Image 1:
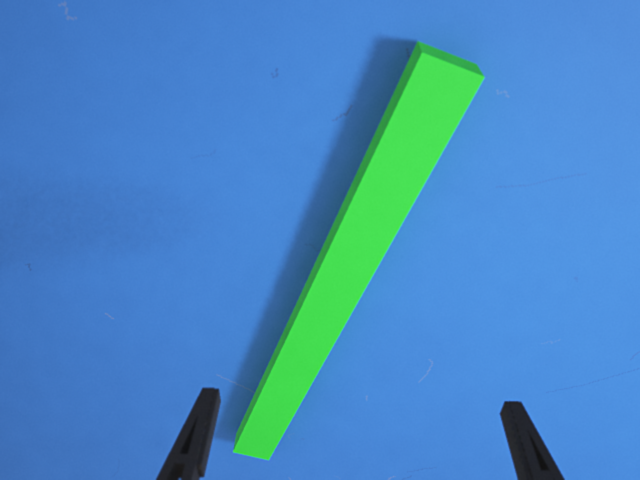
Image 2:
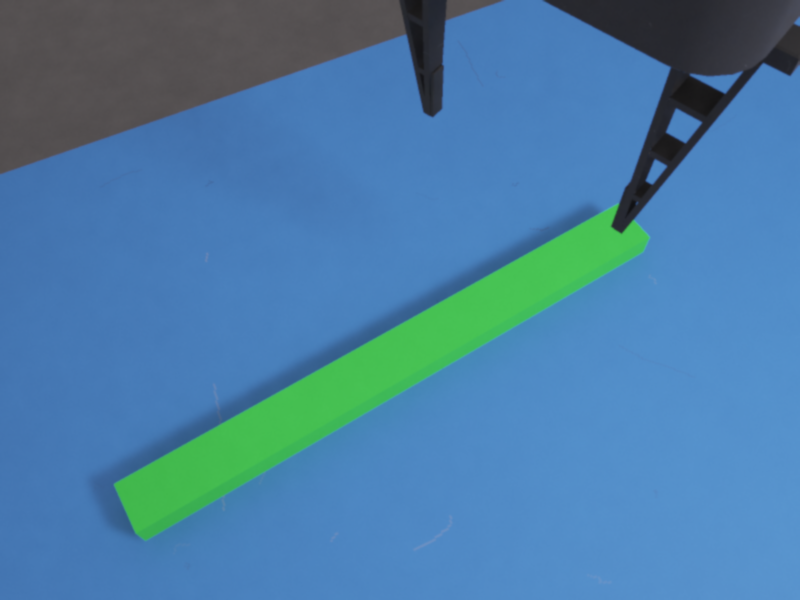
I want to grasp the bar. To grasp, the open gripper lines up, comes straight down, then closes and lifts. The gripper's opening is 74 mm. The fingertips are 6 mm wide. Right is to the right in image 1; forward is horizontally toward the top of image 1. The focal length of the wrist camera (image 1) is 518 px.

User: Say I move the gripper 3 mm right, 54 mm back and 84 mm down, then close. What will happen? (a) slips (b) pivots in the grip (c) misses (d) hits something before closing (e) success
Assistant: e

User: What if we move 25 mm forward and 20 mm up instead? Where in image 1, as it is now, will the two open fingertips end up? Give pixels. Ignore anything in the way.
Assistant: (186, 402) and (552, 419)

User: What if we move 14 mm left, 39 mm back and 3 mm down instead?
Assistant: (192, 461) and (427, 472)
